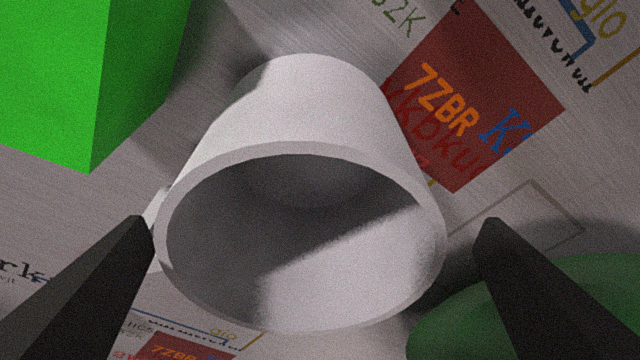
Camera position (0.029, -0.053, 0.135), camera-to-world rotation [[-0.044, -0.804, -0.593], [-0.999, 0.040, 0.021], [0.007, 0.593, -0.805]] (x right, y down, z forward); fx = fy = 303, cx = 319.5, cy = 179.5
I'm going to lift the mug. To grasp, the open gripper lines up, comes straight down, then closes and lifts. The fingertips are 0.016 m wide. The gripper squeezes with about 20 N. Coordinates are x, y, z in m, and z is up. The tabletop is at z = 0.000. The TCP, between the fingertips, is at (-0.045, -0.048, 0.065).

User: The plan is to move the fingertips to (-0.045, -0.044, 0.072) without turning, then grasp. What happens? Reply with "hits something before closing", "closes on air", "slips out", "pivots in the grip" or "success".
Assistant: success

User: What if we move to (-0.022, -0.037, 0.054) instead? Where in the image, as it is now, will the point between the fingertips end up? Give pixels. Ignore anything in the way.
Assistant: (275, 159)
